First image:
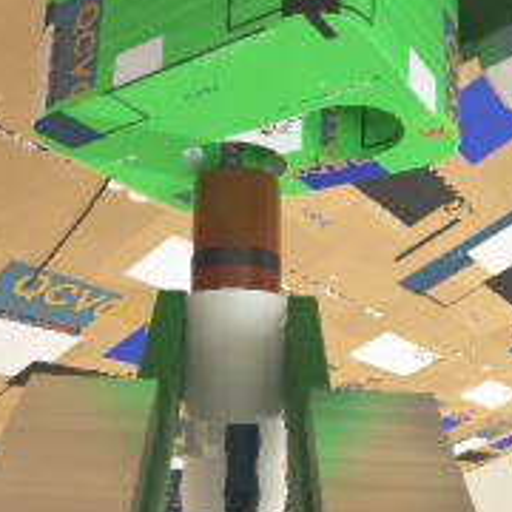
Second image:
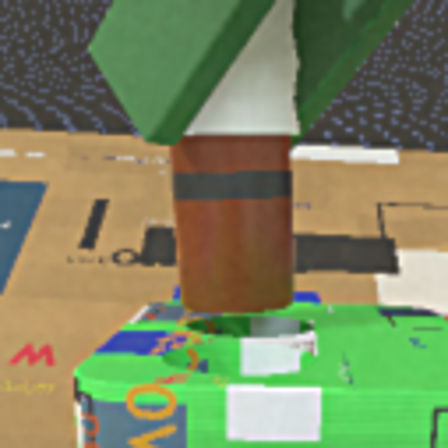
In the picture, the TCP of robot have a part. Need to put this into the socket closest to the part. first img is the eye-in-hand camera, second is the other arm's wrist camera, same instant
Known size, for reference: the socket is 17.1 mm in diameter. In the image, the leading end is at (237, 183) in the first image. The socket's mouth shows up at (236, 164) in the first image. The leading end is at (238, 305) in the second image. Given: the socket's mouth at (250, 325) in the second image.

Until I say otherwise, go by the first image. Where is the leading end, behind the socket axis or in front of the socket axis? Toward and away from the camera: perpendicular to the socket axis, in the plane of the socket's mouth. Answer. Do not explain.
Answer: Behind
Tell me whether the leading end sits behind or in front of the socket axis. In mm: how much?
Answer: 1.9 mm behind
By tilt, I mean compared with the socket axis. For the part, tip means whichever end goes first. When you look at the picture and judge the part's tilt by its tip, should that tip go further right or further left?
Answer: The tip should go further right.
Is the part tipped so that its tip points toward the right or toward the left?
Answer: Its tip points toward the left.
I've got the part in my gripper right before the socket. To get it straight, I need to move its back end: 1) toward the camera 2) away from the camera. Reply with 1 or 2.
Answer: 1
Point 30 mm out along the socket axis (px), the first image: (227, 339)
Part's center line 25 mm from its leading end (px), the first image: (235, 327)
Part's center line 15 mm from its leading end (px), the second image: (232, 183)
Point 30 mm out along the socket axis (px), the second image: (251, 71)
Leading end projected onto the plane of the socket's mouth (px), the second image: (238, 324)
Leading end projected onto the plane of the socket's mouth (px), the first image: (238, 169)
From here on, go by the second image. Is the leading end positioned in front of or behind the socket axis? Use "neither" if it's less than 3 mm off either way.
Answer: neither
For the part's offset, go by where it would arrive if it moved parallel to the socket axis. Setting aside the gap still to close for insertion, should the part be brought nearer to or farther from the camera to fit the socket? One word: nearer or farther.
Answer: nearer
